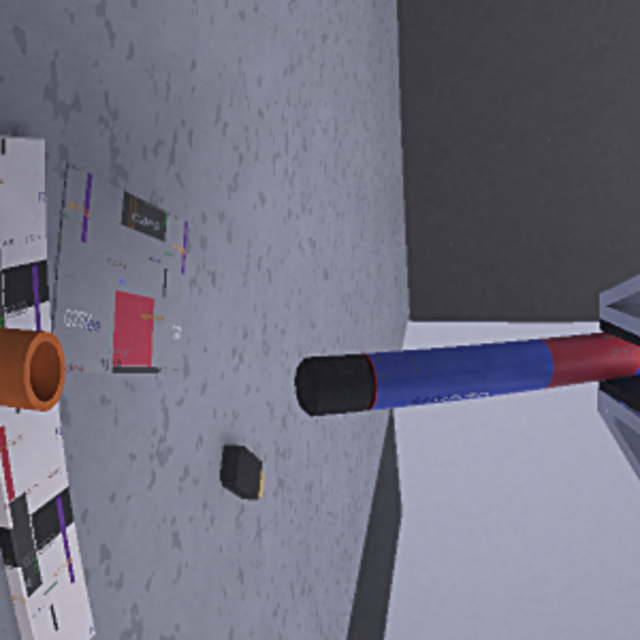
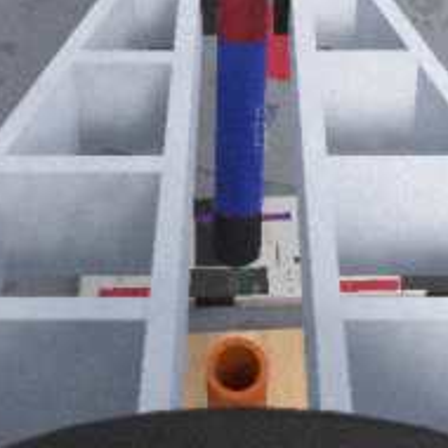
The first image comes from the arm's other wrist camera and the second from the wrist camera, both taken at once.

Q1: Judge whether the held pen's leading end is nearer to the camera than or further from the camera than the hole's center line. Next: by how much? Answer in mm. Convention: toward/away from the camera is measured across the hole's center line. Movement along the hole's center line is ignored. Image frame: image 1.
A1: Further, 1.9 mm
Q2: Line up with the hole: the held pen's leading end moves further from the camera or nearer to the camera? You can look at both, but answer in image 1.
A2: Nearer
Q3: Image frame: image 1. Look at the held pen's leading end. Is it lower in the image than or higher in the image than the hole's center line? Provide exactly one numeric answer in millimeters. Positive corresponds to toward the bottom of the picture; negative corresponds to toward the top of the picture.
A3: -0.5
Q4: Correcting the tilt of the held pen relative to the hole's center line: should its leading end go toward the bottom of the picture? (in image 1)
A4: No
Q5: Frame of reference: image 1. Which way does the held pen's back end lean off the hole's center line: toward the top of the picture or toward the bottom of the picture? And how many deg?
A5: Up, 7 degrees
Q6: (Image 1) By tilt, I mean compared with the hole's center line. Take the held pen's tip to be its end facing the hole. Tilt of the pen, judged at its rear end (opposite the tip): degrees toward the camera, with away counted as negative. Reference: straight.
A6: -33°
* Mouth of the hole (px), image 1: (45,371)
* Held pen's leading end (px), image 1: (302,387)
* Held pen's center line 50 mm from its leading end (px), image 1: (577,359)
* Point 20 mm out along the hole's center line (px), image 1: (157,381)
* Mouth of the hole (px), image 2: (236,367)
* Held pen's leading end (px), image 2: (236,257)
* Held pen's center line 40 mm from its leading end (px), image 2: (242,44)
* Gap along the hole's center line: 41.9 mm
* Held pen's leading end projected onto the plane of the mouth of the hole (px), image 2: (236,358)
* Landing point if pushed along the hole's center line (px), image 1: (52,368)
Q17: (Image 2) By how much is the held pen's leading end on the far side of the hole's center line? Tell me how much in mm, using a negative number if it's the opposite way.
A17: +2.0
